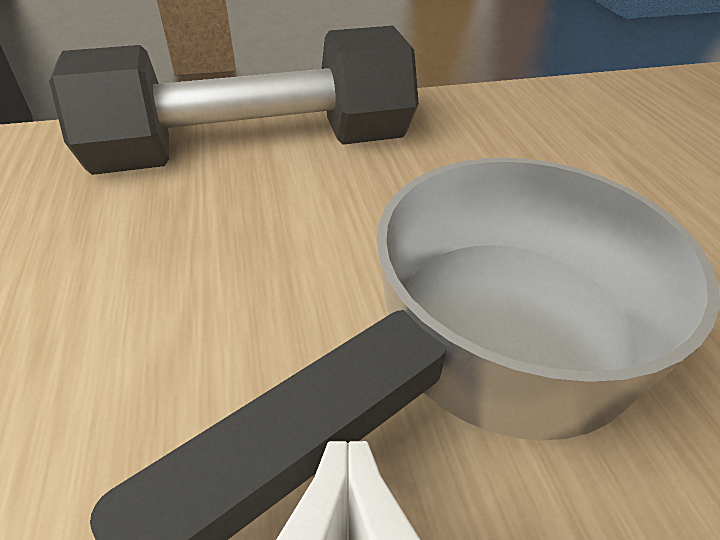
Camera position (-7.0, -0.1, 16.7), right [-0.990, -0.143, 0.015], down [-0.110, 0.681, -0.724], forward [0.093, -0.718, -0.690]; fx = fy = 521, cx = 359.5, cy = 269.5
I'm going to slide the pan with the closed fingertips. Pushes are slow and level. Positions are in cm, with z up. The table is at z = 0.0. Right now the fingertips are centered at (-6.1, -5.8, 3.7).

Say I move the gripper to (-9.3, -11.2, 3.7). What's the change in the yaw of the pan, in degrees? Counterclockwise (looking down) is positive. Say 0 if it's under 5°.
0

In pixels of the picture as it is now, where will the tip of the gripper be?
(471, 334)

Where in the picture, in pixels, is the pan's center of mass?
(507, 308)

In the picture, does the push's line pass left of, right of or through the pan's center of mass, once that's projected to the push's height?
Through it

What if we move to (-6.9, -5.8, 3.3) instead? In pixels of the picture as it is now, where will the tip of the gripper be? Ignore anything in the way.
(378, 496)
